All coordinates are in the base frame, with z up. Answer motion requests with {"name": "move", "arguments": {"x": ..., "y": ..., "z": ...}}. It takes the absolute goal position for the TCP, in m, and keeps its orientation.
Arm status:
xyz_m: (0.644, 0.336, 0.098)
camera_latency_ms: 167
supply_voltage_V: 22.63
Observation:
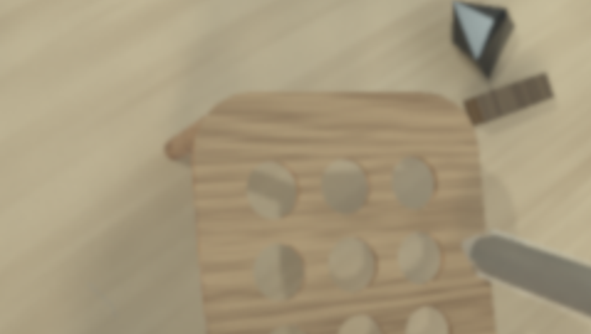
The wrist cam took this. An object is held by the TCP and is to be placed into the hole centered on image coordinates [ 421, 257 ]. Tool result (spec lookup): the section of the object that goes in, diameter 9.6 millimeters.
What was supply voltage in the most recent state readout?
22.63 V

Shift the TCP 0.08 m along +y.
{"name": "move", "arguments": {"x": 0.644, "y": 0.416, "z": 0.098}}
